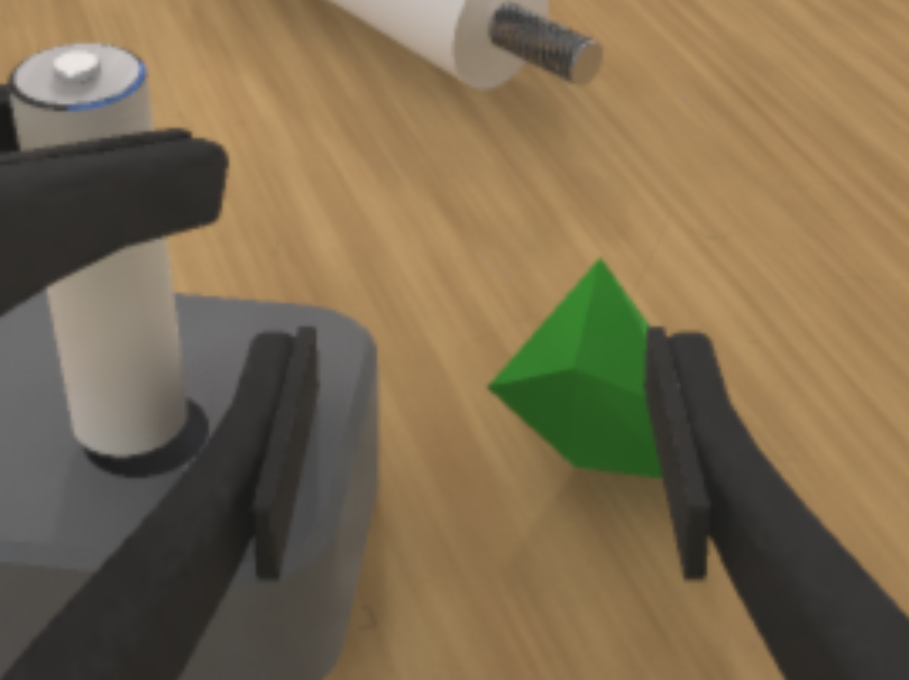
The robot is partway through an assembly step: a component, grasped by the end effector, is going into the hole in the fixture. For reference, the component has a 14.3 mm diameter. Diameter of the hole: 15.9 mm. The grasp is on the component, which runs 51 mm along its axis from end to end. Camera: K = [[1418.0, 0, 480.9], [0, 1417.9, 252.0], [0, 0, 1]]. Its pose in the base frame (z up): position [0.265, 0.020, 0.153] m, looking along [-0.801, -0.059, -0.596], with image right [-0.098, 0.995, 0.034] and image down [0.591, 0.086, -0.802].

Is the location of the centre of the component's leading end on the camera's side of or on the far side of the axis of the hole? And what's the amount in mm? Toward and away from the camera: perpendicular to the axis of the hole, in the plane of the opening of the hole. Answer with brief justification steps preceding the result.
Tip at (130, 418), hole at (146, 432)
Gap along the axis ≈ 2.3 mm
Pushed straight in, it lands at (132, 431)
Its miss has a component of 4.2 px away from the camera
Scale that way ≈ 5.34 px/mm
Offset = 4.2 / 5.34 = 0.8 mm
Answer: Far side, 0.8 mm
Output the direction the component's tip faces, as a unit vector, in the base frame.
[0.00, 0.00, -1.00]
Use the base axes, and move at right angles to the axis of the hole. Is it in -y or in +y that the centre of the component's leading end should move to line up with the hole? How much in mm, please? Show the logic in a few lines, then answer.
Move right ≈ 1.6 mm, along [-0.38, 0.93, 0.00]
Move away from the camera ≈ -0.8 mm, along [-0.93, -0.38, 0.00]
y: 1.6 × 0.93 + -0.8 × -0.38 = 1.8 mm
Answer: +y, 1.8 mm
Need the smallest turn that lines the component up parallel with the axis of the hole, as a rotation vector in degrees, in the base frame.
[0, 0, 0]
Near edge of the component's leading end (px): (136, 456)
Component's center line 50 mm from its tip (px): (77, 72)
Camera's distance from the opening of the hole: 18.8 cm
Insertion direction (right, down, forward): [-0.03, 0.80, 0.60]
